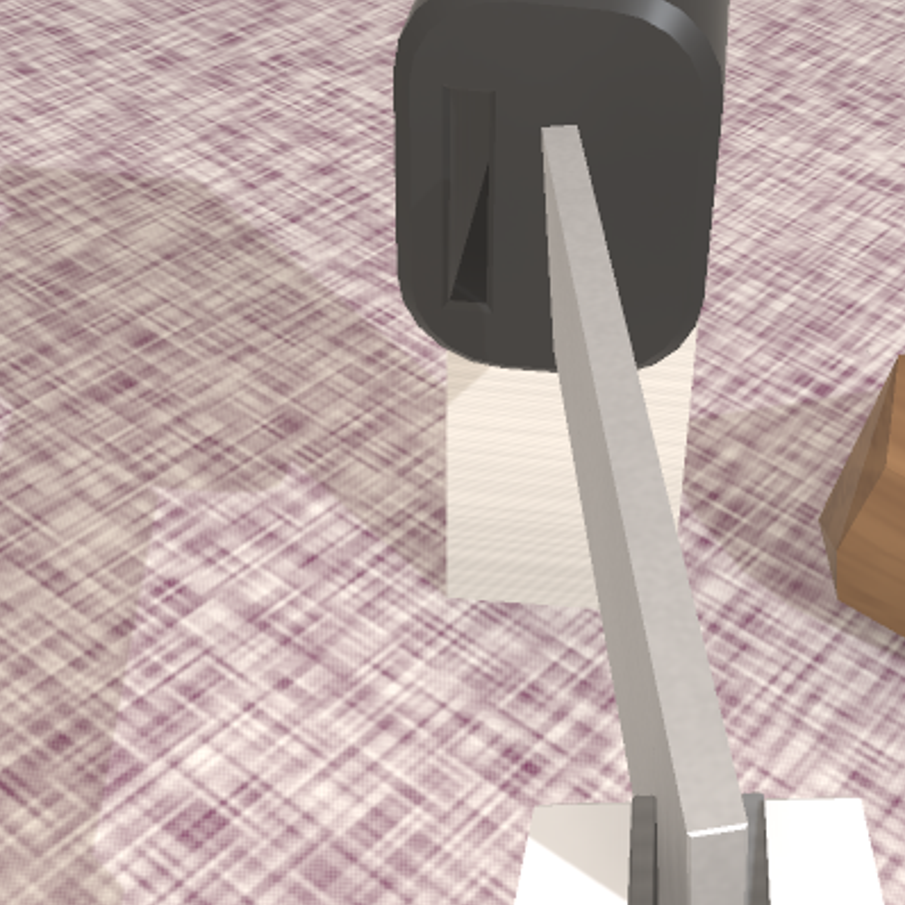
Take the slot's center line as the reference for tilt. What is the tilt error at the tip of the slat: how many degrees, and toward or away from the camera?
5.0° away from the camera

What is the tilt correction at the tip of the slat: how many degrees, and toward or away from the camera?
5.0° toward the camera

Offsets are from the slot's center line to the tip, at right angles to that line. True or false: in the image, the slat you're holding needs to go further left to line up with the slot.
True

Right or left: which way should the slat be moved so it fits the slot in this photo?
left

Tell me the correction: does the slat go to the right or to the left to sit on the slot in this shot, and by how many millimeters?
To the left, 10.2 millimeters

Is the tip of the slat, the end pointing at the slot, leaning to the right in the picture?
No

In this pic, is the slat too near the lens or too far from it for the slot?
Too near

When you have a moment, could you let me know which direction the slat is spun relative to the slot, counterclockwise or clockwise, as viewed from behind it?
Counterclockwise

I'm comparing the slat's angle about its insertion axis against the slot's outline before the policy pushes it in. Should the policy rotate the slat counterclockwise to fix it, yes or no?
No.

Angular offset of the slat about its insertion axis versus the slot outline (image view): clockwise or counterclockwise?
counterclockwise
